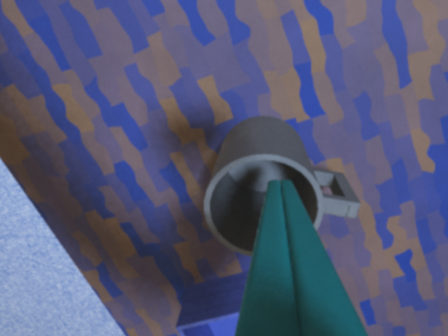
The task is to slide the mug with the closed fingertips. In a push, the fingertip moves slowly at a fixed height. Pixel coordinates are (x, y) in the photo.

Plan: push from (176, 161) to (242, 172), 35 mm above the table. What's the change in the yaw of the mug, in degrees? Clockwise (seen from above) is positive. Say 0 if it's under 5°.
0

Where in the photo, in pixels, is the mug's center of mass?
(271, 175)

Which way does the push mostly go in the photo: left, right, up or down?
right
